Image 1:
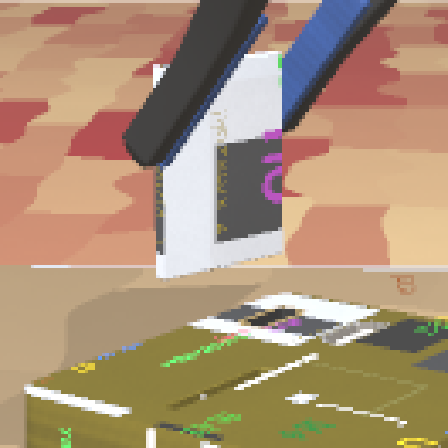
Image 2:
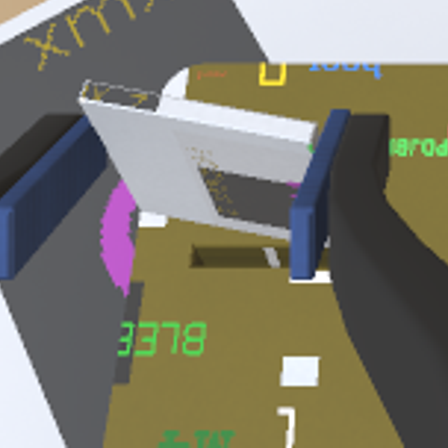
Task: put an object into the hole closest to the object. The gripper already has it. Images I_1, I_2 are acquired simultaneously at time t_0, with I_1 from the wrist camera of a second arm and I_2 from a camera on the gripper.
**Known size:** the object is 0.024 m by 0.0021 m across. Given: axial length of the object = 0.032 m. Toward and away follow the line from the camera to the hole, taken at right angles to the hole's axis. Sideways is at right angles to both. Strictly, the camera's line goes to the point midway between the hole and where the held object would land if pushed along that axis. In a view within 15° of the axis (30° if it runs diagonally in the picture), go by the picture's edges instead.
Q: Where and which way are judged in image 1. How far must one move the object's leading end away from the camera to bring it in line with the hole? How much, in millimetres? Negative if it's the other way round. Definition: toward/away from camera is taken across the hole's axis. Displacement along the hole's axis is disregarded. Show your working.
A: Image 1: leading end at (221, 265), hole at (219, 387)
Image 2: leading end at (242, 222), hole at (287, 255)
Let g be the gap along the axis, d the offset away from image 1's camera, and s the offset to the right in image 1
s ≈ 0.5 mm
In image 1 it looks 18.4 mm out along the axis: 0.95 g + 0.3 d = 18.4
In image 2 it looks -3.5 mm across the axis (right is positive): 0.97 d + 0.23 s = -3.5
Solving: g = 20.5 mm, d = -3.7 mm
So: +3.7
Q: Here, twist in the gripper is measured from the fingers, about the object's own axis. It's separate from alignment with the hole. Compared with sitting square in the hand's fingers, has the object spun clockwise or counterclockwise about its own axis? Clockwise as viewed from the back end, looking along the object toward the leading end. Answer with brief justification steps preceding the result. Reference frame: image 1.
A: Across its leading end, its midline runs from (160, 279) to (278, 252)
Square in the fingers, that would run from (171, 281) to (267, 250)
So it's rolled about 11° clockwise
So: Clockwise
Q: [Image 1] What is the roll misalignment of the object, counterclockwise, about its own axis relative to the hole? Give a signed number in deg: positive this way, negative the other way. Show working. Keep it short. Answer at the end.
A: Across its leading end, its midline runs from (160, 279) to (278, 252)
Matched to the hole, that would run from (171, 281) to (267, 250)
So it's rolled about 11° clockwise
So: -11
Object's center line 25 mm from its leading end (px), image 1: (219, 104)
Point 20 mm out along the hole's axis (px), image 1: (217, 262)
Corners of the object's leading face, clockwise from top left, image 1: (156, 278), (273, 251), (282, 253), (165, 280)
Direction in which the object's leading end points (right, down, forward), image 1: [0.01, 0.99, 0.13]
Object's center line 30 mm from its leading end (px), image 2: (200, 119)
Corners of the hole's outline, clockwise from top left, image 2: (194, 245), (382, 245), (381, 265), (191, 265)
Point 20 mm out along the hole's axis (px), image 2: (267, 200)
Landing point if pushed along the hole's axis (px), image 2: (265, 277)
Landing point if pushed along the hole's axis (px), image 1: (222, 394)
